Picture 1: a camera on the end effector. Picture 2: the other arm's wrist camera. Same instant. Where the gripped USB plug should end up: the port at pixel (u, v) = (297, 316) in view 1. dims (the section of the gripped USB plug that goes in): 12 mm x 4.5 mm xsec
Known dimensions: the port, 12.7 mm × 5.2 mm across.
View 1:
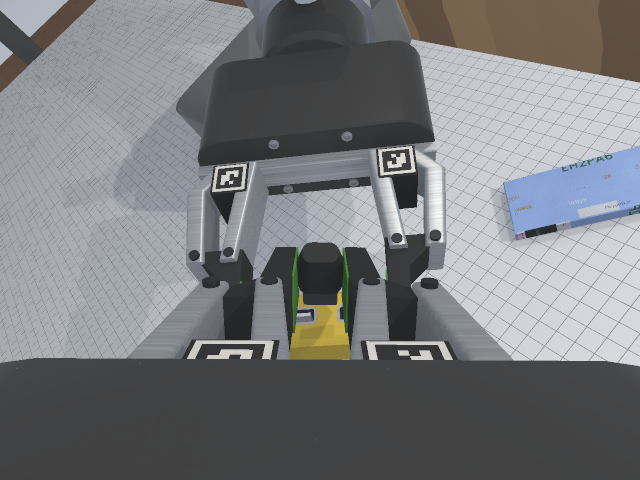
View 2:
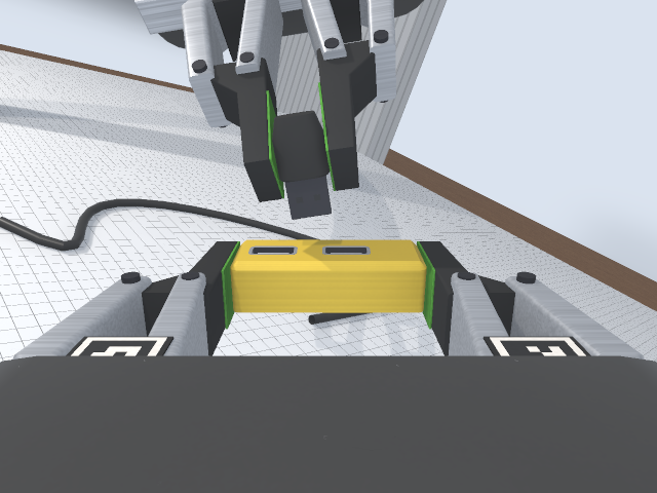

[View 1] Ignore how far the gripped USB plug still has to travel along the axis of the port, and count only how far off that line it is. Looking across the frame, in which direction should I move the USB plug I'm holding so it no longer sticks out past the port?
To the left.
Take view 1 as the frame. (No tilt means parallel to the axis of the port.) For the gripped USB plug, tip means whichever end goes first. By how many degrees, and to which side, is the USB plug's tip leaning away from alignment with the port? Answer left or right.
9 degrees, left
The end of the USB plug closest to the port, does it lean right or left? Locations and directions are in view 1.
It leans left.
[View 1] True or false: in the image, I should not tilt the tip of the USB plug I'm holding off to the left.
True
